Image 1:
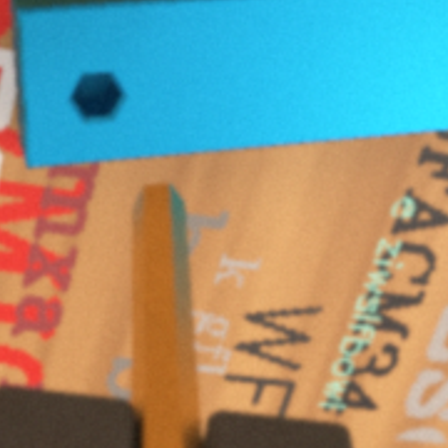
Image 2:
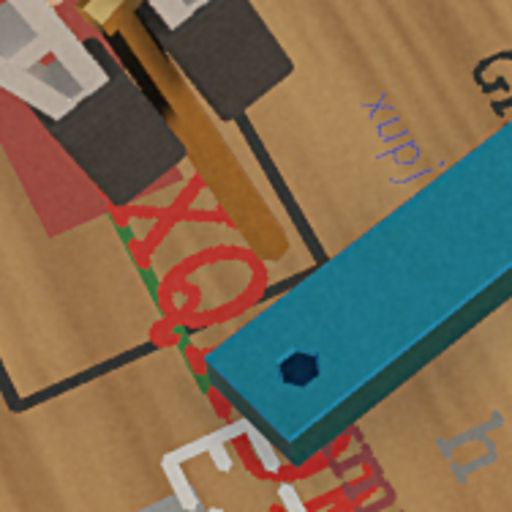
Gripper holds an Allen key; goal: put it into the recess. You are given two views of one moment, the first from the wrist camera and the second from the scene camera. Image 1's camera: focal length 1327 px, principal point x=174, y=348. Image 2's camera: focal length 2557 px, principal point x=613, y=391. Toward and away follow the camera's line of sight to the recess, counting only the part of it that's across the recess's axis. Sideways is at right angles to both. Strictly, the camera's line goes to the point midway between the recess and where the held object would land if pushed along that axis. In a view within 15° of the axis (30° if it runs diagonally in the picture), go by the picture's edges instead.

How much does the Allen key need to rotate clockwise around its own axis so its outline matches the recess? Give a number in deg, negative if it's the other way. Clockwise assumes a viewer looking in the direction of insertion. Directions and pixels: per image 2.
+7
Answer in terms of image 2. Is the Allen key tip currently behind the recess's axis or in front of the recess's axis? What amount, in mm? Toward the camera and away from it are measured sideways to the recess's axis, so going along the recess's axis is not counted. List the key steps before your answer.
Image 2: leading end at x=272, y=246, recess at x=298, y=366
Image 1: leading end at x=158, y=203, recess at x=98, y=98
Let g be the gap along the axis, d the offset away from image 2's camera, and s the offset to the right in image 2
s ≈ 0.6 mm
In image 2 it looks 16.0 mm out along the axis: 0.53 g + 0.85 d = 16.0
In image 1 it looks 11.5 mm out along the axis: 0.41 g - 0.61 d + 0.68 s = 11.5
Solving: g = 28.6 mm, d = 1.0 mm
Answer: Behind, 1.0 mm
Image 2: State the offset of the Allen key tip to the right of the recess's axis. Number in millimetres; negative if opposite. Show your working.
Leading end at x=272, y=246, recess at x=298, y=366
Gap along the axis ≈ 28.5 mm
Pushed straight in, it lands at x=301, y=358
Its miss has a component of 4.5 px to the right
Scale that way ≈ 7.16 px/mm
Offset = 4.5 / 7.16 = 0.6 mm
Answer: +0.6
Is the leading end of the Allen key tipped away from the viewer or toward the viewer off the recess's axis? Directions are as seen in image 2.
Away
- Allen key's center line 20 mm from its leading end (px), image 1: x=162, y=305
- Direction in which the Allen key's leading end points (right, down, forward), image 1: [-0.02, -0.52, 0.85]
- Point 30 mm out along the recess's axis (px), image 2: x=268, y=248
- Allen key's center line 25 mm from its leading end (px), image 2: x=209, y=153
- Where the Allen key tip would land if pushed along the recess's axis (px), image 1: x=107, y=91
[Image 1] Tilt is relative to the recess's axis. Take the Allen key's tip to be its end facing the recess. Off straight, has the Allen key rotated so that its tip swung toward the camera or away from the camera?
Away from the camera
